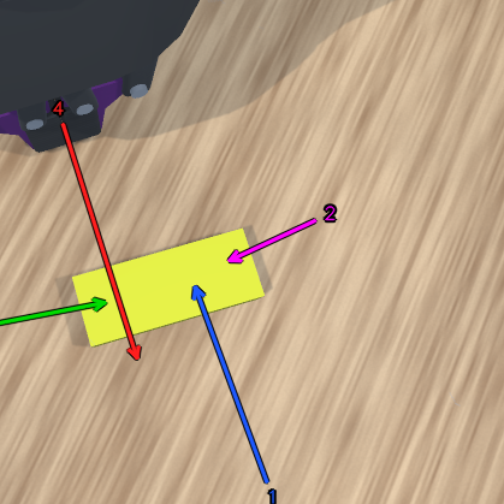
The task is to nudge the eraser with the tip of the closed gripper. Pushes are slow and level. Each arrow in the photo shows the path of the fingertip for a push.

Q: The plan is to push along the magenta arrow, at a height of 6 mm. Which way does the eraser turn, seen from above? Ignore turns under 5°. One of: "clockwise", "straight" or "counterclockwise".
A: straight
